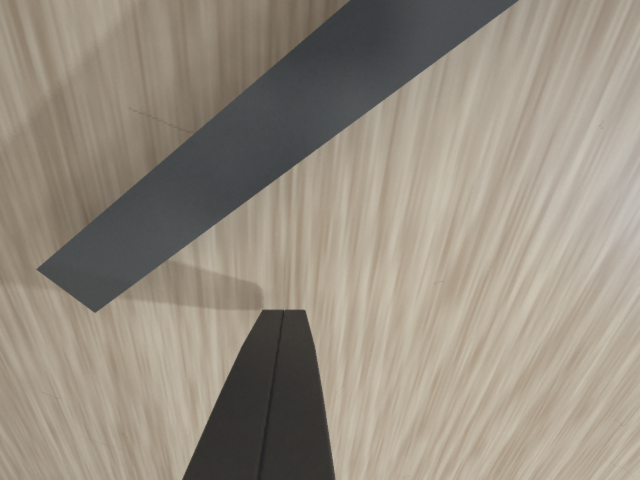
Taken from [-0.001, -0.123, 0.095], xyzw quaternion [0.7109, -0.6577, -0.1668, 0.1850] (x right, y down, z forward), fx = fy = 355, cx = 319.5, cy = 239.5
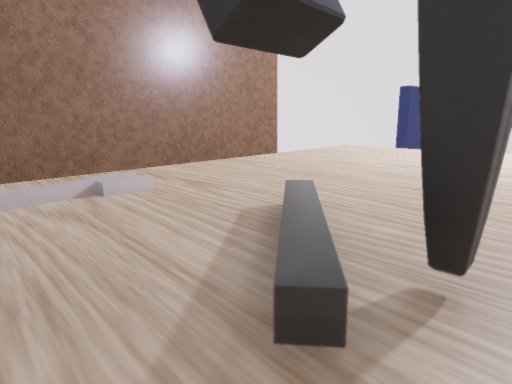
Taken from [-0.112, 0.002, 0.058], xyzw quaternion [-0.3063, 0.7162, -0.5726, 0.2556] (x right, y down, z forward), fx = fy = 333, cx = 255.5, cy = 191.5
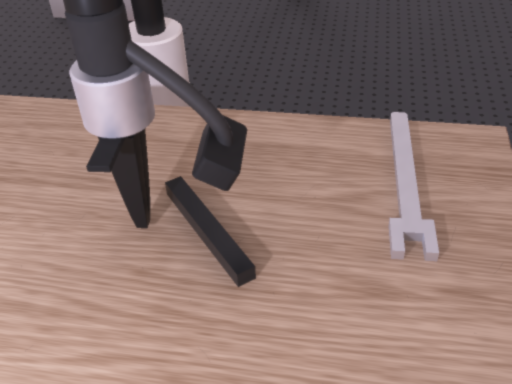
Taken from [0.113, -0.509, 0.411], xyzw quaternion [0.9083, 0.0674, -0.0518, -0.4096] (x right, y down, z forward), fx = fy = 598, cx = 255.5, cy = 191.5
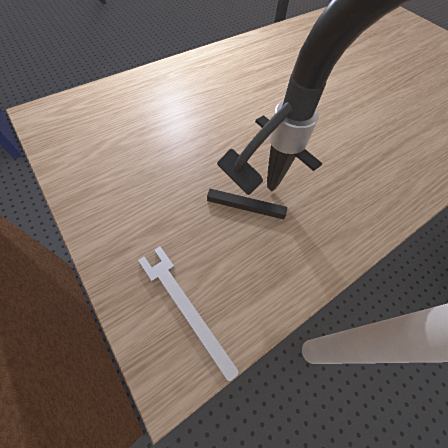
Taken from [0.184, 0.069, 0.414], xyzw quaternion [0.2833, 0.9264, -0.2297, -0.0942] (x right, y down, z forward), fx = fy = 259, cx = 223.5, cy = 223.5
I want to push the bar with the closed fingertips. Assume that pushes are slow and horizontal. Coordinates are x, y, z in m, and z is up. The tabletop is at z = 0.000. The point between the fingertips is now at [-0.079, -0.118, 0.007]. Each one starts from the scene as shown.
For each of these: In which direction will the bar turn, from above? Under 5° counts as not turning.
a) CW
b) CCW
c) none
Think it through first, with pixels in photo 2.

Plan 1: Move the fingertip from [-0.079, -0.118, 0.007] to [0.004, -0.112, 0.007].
Center of mass: [302, 225]
Path: [450, 268] to [266, 221]
Looking along the push, its line passes 0.002 m left of the center of mass.
The fingertip meets that side 37° from head-on, so it slides along it, and the force ends up left of the center of mass.
That turns it clockwise.
Answer: a

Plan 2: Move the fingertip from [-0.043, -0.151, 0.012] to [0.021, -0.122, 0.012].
Center of mass: [302, 225]
Path: [391, 213] to [257, 201]
Looking along the push, its line passes 0.021 m right of the center of mass.
Pushing on the right turns it counterclockwise.
Answer: b

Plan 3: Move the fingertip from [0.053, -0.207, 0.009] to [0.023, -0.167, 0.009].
Center of mass: [302, 225]
Path: [307, 179] to [305, 193]
The line of the push goes through the center of mass.
That leaves almost no lever to turn it.
Answer: c
